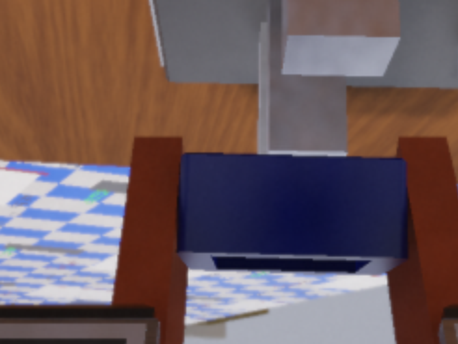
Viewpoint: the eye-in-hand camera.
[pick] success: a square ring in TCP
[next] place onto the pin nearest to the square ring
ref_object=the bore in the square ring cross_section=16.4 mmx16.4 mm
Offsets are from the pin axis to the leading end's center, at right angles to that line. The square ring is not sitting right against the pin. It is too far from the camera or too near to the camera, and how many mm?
Too far from the camera, by 9.0 mm.

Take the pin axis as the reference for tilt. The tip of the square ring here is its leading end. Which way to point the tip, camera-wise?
Away from the camera.

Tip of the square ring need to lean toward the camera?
No

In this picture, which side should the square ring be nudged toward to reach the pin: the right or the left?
It should be nudged toward the right.

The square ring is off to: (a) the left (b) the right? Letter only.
a
